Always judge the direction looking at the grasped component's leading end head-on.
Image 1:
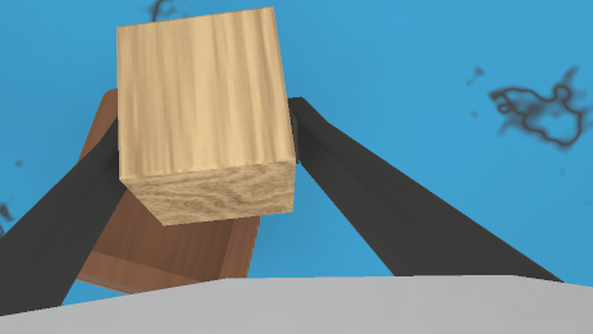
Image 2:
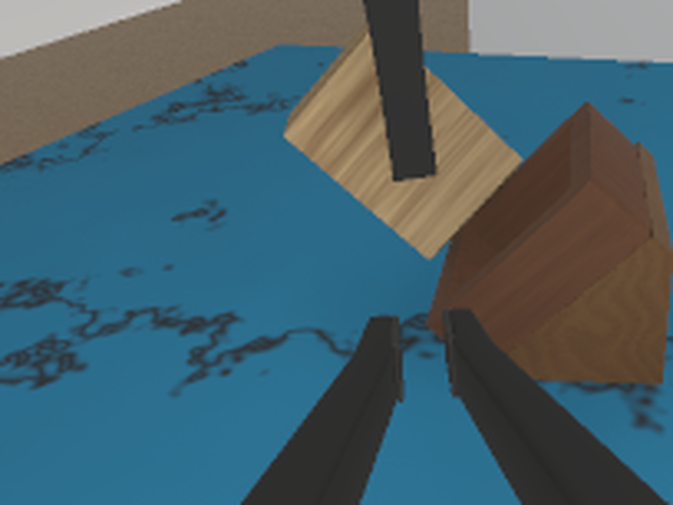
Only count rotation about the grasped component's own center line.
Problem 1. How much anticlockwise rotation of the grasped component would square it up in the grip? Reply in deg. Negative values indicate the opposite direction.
0
